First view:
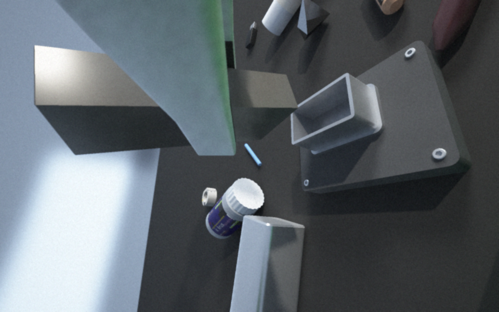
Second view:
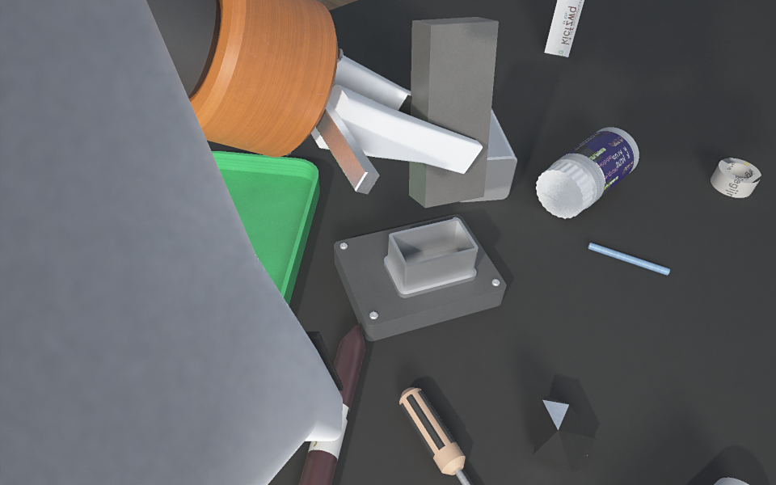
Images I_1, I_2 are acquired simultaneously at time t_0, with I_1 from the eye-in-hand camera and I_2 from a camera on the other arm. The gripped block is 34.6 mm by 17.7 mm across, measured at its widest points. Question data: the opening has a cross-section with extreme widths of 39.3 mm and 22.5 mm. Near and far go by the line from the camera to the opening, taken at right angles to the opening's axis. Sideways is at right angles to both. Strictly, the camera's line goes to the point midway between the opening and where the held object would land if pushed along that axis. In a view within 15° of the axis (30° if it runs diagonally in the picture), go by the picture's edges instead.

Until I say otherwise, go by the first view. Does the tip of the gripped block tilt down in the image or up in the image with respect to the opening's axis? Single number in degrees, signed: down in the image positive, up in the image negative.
-16
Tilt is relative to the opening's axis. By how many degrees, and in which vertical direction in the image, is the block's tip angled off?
16° up
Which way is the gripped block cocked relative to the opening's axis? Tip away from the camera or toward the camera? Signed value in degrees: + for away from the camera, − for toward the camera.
9
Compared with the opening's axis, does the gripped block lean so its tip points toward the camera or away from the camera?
away
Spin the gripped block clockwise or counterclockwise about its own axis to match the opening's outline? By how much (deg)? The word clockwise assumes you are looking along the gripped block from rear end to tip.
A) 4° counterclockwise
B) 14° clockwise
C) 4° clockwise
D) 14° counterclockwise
C
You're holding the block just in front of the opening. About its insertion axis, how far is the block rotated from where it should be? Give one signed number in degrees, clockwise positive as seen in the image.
-4°
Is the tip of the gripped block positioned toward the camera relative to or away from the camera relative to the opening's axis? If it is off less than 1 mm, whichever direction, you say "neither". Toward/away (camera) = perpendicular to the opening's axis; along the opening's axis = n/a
away
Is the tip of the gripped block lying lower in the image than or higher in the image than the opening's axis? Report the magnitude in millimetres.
lower, 8.2 mm
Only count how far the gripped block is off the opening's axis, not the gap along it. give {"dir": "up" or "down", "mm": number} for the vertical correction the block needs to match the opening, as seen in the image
{"dir": "up", "mm": 8.2}
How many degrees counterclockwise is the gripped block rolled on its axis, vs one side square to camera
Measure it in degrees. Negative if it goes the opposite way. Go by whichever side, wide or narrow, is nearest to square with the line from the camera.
31
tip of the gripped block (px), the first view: [272, 110]
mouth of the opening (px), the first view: [316, 112]
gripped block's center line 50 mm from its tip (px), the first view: [174, 110]
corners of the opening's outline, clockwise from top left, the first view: [292, 110], [345, 76], [351, 114], [293, 141]
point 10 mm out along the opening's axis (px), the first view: [304, 106]
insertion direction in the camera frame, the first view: [0.85, 0.20, 0.48]
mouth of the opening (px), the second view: [433, 241]
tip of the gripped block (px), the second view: [446, 196]
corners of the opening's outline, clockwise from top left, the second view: [392, 235], [457, 220], [475, 247], [407, 264]
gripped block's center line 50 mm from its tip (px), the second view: [451, 99]
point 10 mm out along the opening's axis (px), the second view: [435, 228]
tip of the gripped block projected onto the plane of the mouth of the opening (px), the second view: [441, 232]
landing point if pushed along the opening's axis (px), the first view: [308, 124]
